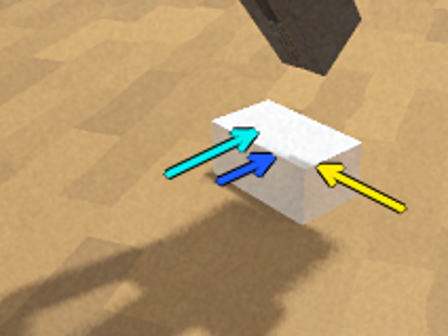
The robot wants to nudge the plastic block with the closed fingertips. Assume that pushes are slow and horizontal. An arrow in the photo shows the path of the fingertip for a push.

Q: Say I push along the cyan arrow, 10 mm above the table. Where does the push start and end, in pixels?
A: From (168, 174) to (253, 133)

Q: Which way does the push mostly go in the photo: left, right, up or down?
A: right

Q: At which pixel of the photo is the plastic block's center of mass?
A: (284, 157)

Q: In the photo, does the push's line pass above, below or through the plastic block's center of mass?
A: Above it

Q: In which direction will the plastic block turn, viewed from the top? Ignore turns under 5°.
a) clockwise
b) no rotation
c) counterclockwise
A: a
